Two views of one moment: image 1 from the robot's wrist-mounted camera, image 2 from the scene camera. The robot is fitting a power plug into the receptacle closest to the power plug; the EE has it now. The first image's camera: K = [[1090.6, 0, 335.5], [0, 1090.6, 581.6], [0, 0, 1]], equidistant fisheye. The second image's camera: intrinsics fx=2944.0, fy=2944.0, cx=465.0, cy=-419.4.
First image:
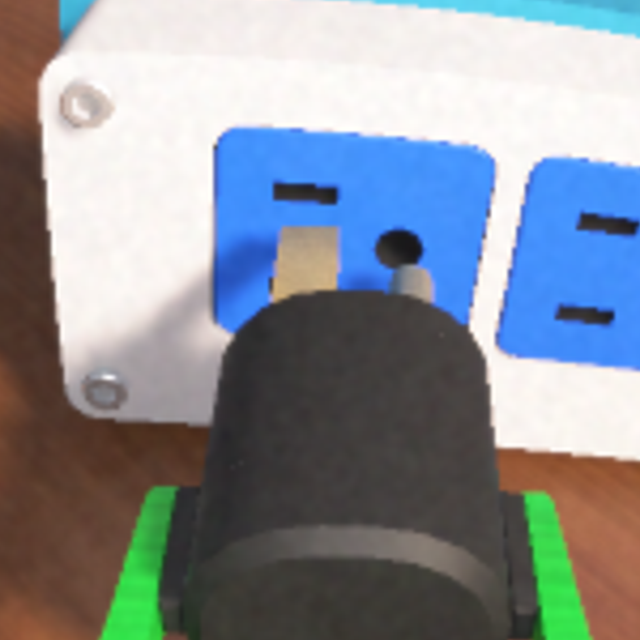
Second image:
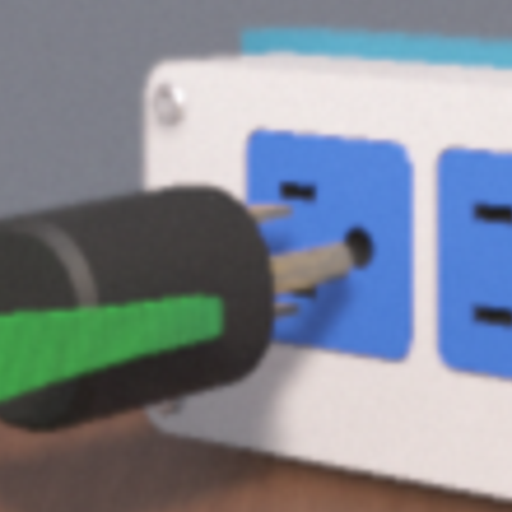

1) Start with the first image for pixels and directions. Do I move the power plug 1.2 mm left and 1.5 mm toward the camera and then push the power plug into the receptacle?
Not yet. Tilt the power plug's back end 3° toward the camera, pivoting on its tip. Roll it 4° clockwise, as seen from its back end. Then make that move, and push it straight in.
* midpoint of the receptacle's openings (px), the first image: (347, 245)
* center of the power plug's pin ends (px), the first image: (357, 278)
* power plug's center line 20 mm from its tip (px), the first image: (354, 395)
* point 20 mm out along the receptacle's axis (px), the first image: (344, 347)
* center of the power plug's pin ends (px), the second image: (309, 259)
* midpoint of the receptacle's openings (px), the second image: (325, 243)
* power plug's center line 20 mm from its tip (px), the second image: (199, 284)
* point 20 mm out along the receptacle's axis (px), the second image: (218, 260)
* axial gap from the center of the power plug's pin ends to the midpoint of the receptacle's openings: 4.6 mm
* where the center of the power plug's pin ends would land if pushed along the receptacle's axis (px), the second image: (332, 255)
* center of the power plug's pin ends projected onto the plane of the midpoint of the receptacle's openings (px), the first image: (357, 256)
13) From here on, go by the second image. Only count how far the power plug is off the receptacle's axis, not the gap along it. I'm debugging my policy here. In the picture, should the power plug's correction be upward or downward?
Upward
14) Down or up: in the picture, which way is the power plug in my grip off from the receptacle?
down
